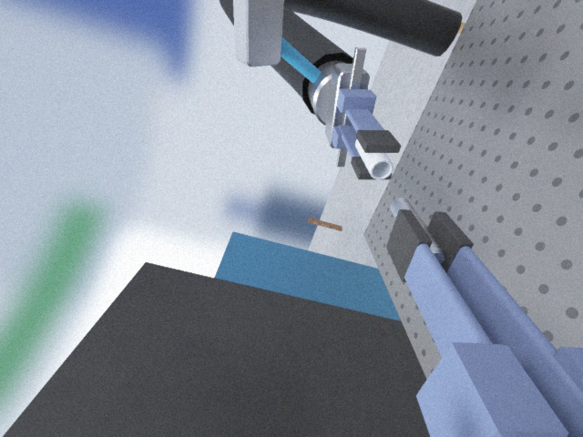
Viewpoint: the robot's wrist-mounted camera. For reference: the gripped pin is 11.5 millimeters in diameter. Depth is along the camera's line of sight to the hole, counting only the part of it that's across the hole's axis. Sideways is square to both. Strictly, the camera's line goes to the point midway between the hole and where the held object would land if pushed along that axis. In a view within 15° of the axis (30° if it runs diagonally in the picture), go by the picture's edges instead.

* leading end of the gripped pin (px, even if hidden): (399, 205)
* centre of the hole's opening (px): (381, 170)
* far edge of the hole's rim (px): (385, 176)
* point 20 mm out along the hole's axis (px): (392, 186)
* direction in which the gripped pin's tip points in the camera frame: [0.00, -0.55, 0.83]
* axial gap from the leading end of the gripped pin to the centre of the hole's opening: 35 mm
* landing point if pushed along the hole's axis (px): (380, 174)
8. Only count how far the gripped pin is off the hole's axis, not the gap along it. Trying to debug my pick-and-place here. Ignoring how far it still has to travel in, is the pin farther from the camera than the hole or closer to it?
Farther
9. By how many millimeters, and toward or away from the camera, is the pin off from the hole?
2 mm away from the camera.
